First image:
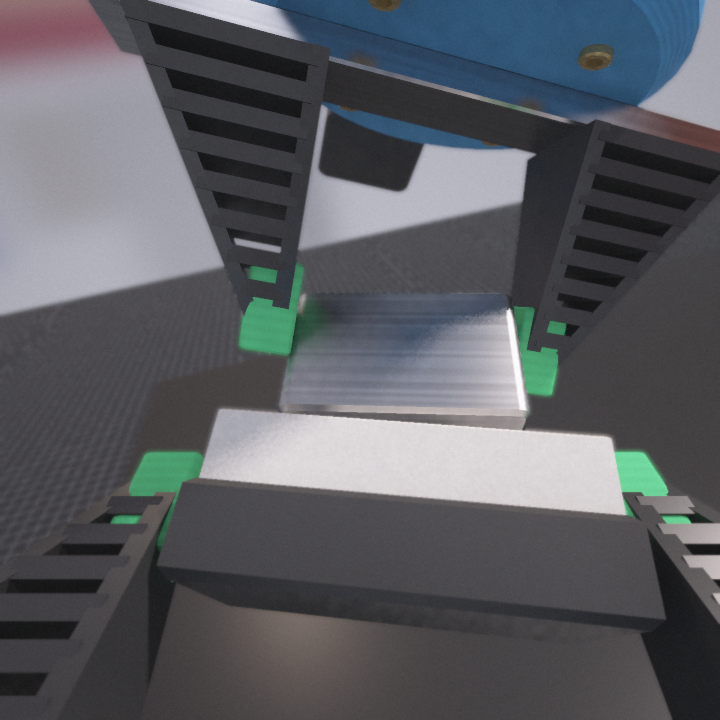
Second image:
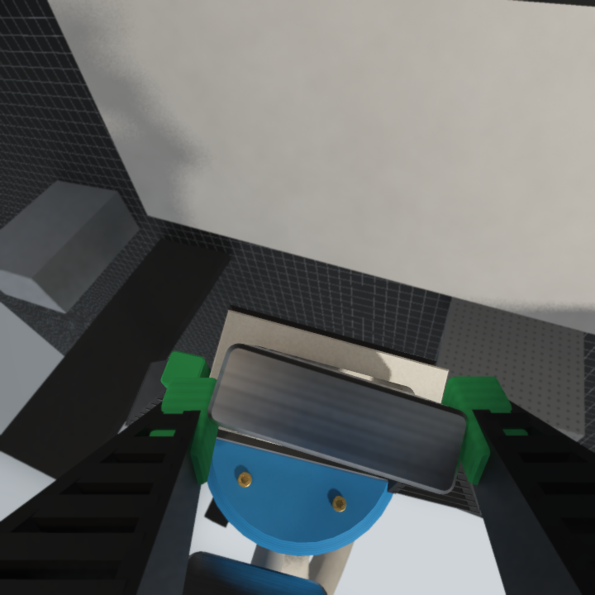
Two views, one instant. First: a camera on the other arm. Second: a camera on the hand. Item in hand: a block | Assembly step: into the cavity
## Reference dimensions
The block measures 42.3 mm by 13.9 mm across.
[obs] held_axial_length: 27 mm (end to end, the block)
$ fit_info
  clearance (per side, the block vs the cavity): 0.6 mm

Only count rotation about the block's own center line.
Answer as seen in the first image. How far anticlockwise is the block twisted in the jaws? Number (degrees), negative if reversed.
17

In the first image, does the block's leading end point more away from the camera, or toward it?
Toward

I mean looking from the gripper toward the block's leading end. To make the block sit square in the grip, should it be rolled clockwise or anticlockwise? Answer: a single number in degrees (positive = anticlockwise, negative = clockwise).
17

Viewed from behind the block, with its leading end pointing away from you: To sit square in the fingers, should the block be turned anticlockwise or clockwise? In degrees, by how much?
Anticlockwise, 17°
